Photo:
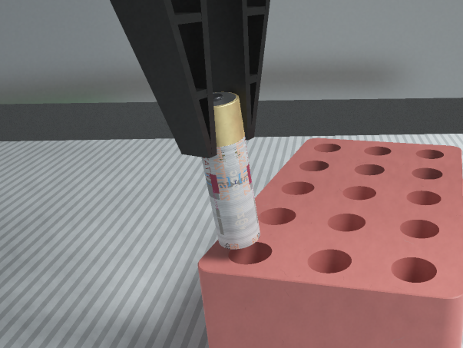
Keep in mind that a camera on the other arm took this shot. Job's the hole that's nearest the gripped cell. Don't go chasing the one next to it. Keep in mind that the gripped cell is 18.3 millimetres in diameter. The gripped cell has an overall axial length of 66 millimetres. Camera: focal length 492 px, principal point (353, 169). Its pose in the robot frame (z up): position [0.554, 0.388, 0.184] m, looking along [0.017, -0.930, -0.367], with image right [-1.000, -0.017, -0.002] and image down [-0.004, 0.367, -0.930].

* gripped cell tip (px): (239, 237)
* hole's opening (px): (250, 252)
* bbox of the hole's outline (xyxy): [228, 241, 272, 264]
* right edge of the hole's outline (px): (271, 249)
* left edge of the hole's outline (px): (228, 255)
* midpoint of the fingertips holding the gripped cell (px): (219, 145)
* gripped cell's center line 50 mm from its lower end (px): (221, 134)
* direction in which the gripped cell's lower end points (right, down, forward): [0.04, 0.89, 0.46]
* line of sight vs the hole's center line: 60°
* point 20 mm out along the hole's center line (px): (246, 212)
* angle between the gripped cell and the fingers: 7°
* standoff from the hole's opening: 7.4 mm
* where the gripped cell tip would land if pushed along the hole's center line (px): (241, 251)

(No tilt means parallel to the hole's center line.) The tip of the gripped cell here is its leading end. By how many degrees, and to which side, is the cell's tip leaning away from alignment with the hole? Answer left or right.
4 degrees, right

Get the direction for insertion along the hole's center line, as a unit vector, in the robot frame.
[0.00, 0.00, -1.00]

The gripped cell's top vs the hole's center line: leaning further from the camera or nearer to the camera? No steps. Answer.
nearer

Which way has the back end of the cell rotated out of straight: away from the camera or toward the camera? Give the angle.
Toward the camera, 5°

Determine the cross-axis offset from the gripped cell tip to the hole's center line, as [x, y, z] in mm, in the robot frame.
[-4.3, 0.6, 0.0]

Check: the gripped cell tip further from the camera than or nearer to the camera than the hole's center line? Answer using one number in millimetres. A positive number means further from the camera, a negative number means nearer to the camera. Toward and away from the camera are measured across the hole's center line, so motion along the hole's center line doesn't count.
1.7

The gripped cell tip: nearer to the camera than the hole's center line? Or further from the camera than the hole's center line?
further

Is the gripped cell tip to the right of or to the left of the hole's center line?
left

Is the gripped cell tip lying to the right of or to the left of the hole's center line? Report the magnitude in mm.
left, 4.0 mm

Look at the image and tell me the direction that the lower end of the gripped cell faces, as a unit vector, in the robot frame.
[-0.04, -0.11, -0.99]
